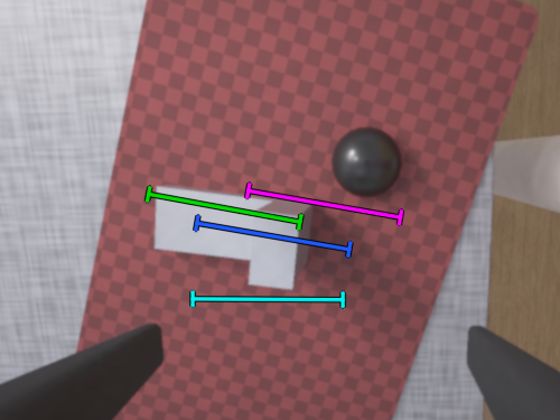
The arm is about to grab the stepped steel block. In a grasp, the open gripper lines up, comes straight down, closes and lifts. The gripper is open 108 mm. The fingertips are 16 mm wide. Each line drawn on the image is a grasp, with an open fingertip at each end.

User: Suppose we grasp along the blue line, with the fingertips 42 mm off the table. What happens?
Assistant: It's held firmly, and lifts cleanly.
